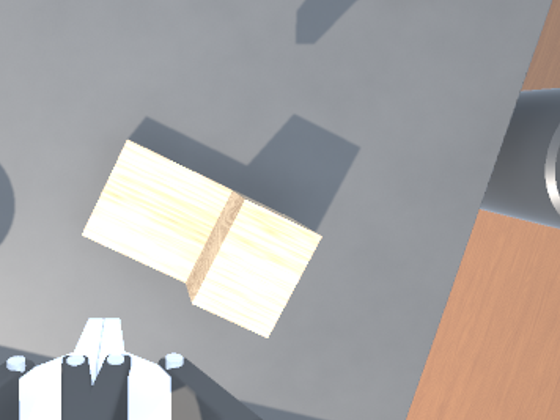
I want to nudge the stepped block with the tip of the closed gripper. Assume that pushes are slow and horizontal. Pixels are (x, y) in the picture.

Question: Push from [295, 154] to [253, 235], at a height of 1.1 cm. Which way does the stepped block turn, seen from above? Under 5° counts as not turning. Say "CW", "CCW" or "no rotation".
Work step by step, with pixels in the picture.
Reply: In the picture, it goes mostly down.
The center of mass is at [217, 242].
The push's line passes right of the center of mass.
Pushing down, right of the center of mass, turns it clockwise.
Answer: CW
